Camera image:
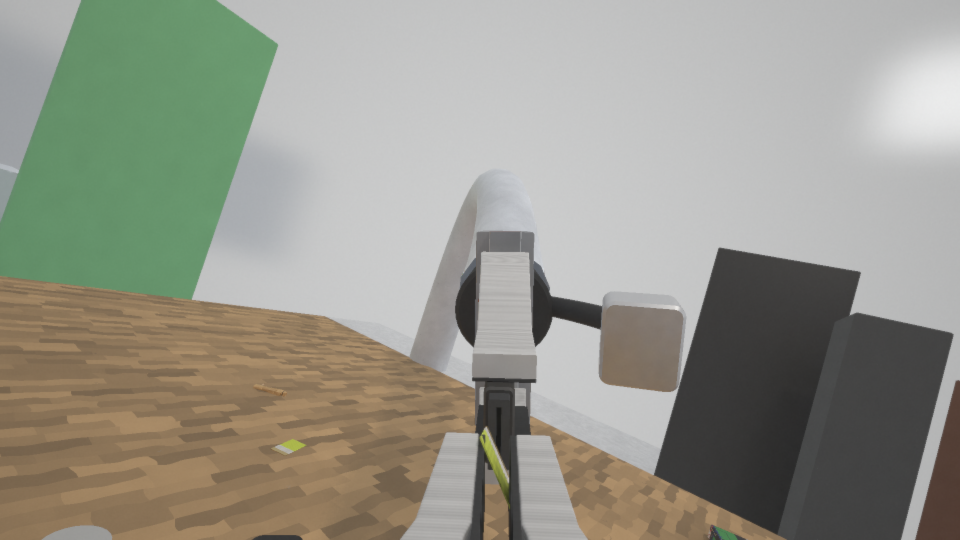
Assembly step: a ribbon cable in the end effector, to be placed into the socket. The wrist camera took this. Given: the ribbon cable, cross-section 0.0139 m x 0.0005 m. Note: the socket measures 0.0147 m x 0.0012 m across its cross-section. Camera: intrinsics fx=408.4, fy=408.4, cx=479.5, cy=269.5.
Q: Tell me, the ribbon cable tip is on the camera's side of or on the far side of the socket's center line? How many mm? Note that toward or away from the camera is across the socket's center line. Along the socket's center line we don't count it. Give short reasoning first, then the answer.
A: Tip at [498, 452], socket at [498, 435]
Gap along the axis ≈ 4.5 mm
Pushed straight in, it lands at [498, 444]
Its miss has a component of 9.0 px away from the camera
Scale that way ≈ 3.67 px/mm
Offset = 9.0 / 3.67 = 2.5 mm
So: Far side, 2.5 mm
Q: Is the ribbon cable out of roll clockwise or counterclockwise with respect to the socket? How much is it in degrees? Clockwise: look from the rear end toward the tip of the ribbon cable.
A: Counterclockwise, 26°
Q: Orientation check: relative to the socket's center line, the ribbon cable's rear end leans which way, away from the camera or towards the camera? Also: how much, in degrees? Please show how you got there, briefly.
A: If it were straight, the ribbon cable would be seen about 27° from end-on
It's seen about 8° from end-on
Its rear end leans 27 - 8 = 19° towards the camera, so its tip points away from the camera
So: Towards, 19°
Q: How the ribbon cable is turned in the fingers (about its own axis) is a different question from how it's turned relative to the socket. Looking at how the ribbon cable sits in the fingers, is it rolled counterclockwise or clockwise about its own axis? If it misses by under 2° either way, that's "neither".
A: Counterclockwise
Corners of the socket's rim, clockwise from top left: [496, 408], [501, 408], [500, 462], [495, 461]
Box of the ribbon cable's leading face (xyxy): [485, 426, 510, 480]
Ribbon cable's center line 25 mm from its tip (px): [495, 471]
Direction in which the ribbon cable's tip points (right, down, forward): [0.06, 0.28, 0.96]
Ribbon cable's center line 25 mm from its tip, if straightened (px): [496, 516]
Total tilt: 19°
